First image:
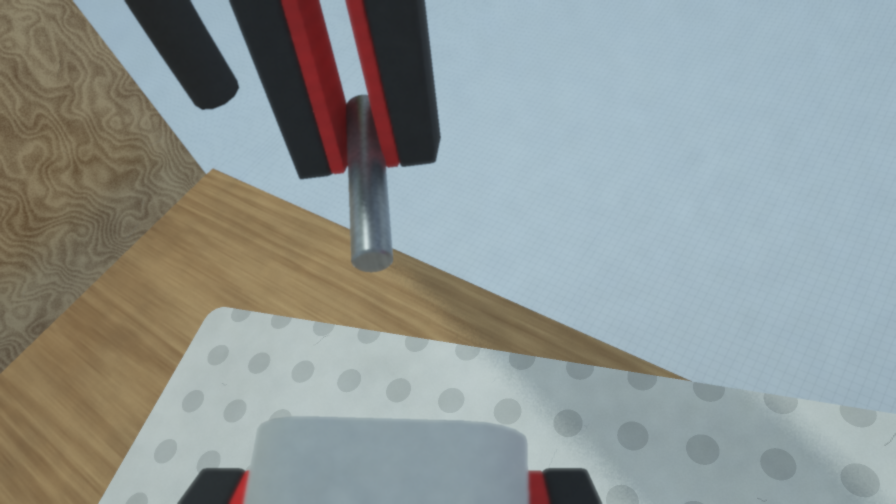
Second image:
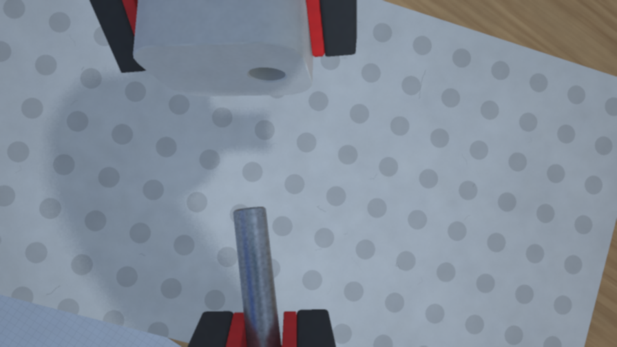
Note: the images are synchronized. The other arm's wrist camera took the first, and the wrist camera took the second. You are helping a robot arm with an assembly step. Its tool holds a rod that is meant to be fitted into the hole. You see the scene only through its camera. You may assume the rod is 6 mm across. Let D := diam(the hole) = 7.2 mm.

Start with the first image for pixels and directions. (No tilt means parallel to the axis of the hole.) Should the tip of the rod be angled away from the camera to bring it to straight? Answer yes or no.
yes

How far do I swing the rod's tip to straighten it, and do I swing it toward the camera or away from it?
4°, away from the camera

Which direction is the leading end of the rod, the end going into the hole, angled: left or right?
right

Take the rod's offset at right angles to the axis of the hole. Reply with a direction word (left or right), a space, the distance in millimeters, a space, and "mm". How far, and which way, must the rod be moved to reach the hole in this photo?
left 1.5 mm

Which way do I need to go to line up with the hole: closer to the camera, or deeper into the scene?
Deeper into the scene.

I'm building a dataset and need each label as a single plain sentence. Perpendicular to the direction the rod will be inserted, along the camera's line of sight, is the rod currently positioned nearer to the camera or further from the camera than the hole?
It is positioned nearer to the camera.
